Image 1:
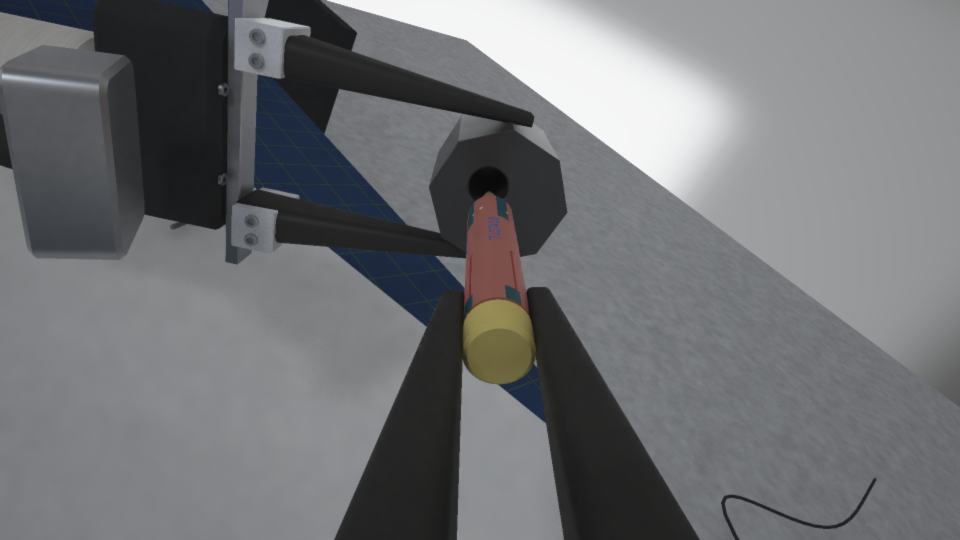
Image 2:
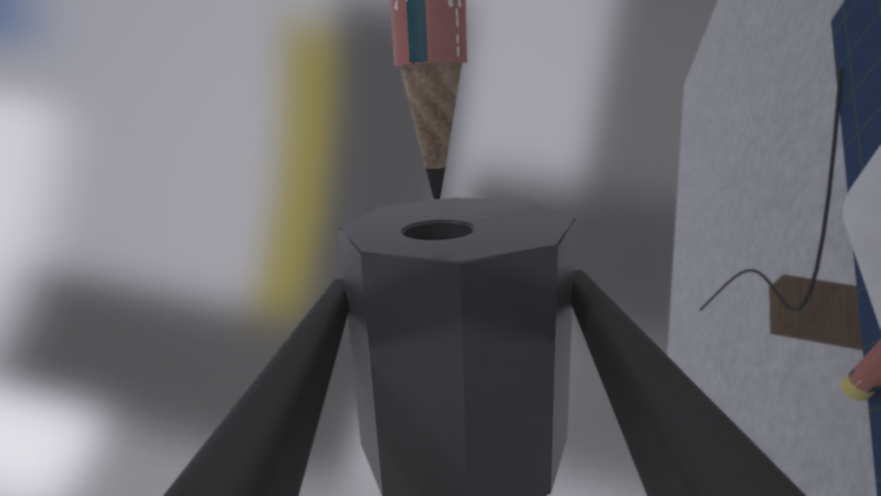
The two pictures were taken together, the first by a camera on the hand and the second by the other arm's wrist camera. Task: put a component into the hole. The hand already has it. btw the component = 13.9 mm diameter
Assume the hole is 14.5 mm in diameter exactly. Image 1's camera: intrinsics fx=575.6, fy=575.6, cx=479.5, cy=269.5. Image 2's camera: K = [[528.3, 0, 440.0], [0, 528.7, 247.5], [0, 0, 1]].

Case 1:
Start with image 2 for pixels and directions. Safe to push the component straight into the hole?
Yes. It's lined up and straight, so push it straight in.
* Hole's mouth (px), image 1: (488, 187)
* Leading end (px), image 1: (488, 192)
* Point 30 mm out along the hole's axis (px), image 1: (490, 214)
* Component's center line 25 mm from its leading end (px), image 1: (490, 216)
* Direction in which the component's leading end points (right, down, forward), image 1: [0.00, -0.41, 0.91]
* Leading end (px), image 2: (436, 198)
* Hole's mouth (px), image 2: (438, 229)
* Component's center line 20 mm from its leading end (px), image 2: (432, 97)
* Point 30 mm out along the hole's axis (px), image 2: (431, 78)
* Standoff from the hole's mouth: 6.5 mm
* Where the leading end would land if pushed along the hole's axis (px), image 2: (438, 229)
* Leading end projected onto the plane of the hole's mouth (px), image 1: (488, 187)
